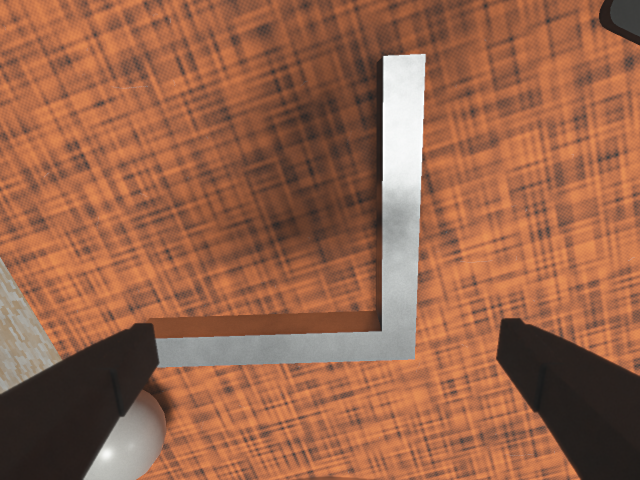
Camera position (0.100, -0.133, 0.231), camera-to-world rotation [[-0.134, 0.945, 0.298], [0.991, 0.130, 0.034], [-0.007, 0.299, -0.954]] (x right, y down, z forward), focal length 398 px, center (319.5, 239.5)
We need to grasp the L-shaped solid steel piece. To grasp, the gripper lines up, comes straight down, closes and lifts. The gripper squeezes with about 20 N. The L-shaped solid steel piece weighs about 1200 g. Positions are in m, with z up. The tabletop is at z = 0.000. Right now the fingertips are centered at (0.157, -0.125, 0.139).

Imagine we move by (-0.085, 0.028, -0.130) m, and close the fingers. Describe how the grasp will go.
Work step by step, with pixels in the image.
Open fingertips: (313, 68) and (488, 65)
Their height above the table: 0.008 m
Way in: clear.
The fingers overlap it by 0.017 m from their tips.
Width at the pads: 0.019 m
Once gripped, the pads press on it head-on.
Weight: about 1200 g
Center of mass: (329, 278), 0.122 m horizontally from the middle of where it's gripped
That's more twist than the pads can resist.
Answer: It swings in the fingers, since they grip too far from its center of mass.

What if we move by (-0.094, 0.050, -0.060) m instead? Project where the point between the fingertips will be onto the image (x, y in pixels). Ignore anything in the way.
(509, 24)

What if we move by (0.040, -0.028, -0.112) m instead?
(265, 289)
